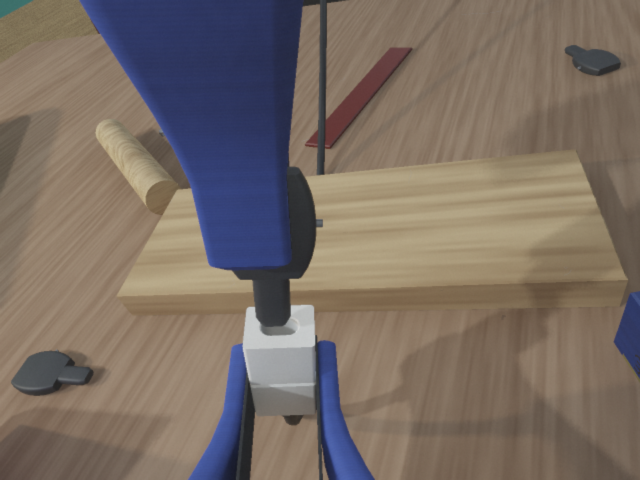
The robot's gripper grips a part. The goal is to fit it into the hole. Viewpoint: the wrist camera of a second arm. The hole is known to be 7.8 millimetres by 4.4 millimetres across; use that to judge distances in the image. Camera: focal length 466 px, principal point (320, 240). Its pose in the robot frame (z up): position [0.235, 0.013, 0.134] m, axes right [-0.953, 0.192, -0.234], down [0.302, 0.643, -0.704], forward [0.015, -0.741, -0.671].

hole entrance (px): (279, 326)
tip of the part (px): (273, 322)
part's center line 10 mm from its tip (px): (271, 281)
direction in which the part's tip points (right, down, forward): [0.00, 0.86, 0.51]
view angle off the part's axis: 49°
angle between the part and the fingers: 10°
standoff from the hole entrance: 2.5 mm
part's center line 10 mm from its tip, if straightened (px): (270, 288)
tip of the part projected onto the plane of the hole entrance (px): (274, 330)
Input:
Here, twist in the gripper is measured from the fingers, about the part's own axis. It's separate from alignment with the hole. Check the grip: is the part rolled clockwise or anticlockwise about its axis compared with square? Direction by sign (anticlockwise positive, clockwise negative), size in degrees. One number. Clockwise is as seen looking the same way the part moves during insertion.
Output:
0
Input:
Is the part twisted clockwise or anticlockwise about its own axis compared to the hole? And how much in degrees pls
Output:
0°
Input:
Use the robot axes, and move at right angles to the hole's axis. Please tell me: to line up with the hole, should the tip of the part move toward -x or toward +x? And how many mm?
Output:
-x, 1.1 mm
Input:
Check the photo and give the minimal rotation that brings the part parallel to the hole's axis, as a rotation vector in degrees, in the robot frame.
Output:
[-10, 2, -2]
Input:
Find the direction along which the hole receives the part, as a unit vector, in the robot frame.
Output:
[0.23, 0.00, -0.97]
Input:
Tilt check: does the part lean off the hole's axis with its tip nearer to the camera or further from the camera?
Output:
nearer
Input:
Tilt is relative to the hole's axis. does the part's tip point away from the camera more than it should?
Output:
no
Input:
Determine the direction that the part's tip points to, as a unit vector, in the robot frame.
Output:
[0.26, 0.17, -0.95]
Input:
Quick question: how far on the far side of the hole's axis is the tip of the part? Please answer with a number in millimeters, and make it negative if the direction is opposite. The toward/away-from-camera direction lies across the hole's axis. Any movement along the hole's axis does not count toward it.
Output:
-0.9
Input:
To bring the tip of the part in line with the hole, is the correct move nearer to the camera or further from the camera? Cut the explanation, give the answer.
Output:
further
